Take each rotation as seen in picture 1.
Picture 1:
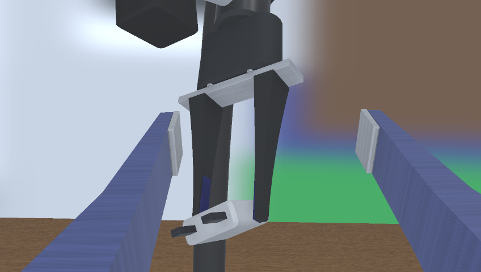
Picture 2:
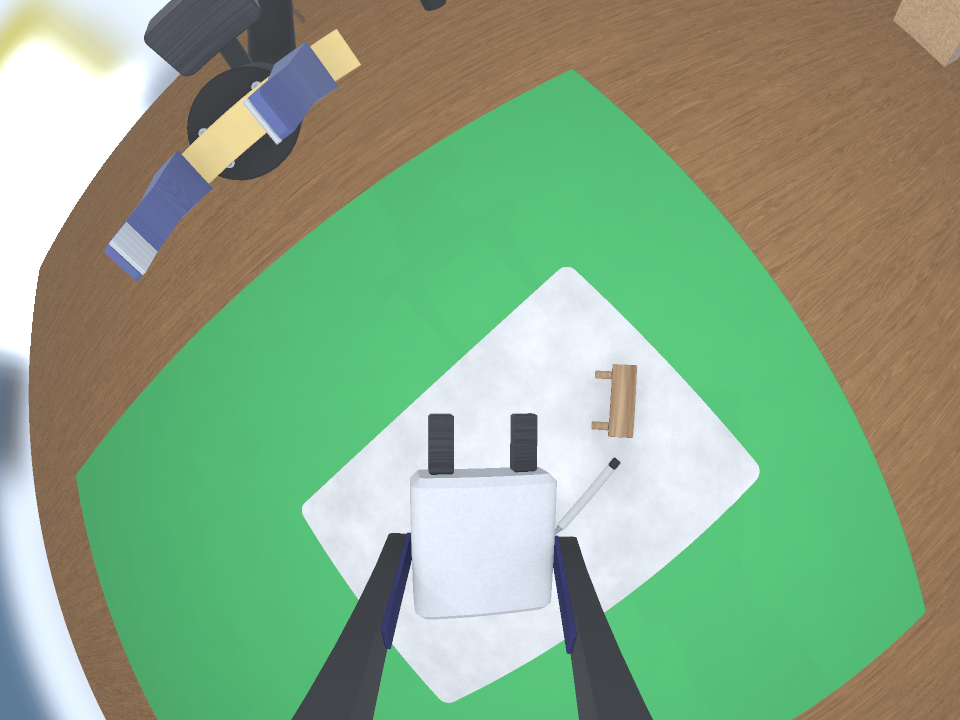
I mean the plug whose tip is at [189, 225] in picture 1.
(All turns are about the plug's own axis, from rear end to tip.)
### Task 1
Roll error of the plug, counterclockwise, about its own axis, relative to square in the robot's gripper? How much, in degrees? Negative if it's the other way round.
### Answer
13

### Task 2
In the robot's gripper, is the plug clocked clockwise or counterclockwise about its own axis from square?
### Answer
Counterclockwise

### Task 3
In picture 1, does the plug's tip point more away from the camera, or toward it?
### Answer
Toward
